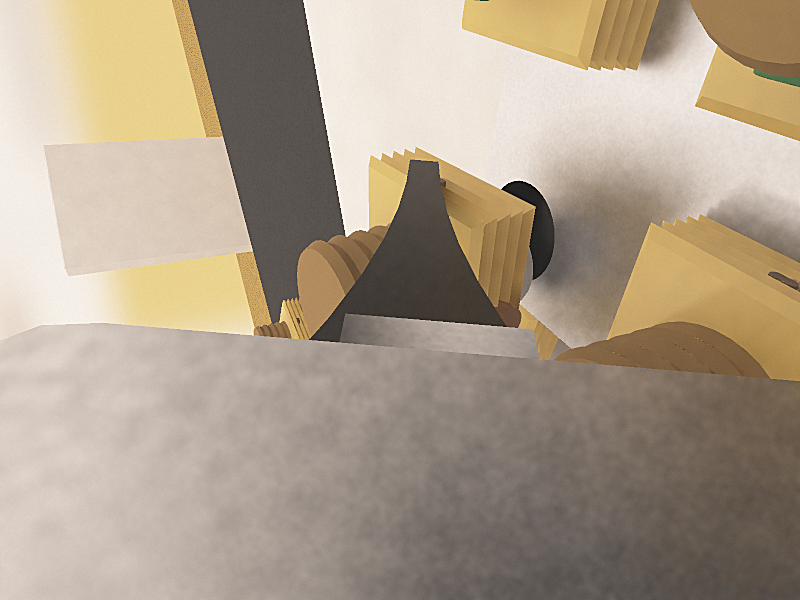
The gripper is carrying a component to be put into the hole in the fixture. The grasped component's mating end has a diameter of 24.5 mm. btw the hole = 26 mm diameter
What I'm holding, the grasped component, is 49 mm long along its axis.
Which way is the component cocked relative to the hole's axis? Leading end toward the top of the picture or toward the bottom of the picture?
up

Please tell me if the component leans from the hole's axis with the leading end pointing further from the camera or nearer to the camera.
further

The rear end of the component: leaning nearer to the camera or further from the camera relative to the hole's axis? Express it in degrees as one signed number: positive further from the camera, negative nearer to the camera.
-2

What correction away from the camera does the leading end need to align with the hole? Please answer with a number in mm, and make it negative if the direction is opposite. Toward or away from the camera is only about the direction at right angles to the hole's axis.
-0.3

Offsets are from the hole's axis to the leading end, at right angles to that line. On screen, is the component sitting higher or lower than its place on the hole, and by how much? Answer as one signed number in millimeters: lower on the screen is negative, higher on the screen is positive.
-5.9 mm

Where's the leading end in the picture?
(500, 258)

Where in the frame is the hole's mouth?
(519, 231)

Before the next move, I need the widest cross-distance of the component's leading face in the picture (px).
91

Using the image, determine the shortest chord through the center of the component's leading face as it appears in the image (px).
58

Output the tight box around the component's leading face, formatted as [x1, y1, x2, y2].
[471, 213, 532, 302]

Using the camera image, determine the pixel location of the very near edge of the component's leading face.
(531, 254)

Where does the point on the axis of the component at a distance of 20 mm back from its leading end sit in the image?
(436, 278)

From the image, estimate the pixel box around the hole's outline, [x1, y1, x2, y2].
[489, 180, 554, 281]

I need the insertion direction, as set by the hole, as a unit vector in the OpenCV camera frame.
[0.88, -0.17, 0.44]

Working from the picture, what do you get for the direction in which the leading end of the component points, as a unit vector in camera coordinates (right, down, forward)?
[0.84, -0.27, 0.46]

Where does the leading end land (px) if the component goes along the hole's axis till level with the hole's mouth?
(522, 254)

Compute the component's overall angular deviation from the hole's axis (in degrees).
6
